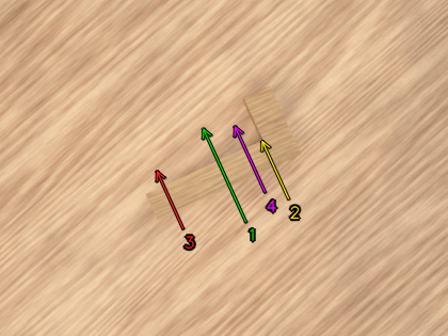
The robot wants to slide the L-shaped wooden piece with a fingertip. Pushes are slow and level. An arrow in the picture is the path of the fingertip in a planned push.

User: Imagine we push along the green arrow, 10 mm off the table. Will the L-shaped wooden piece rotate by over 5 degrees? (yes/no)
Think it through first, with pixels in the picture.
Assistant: The push goes from [245, 221] to [203, 129].
In the picture, it goes mostly up.
The center of mass is at [233, 160].
The push's line passes left of the center of mass.
Pushing up, left of the center of mass, turns it clockwise.
Answer: yes
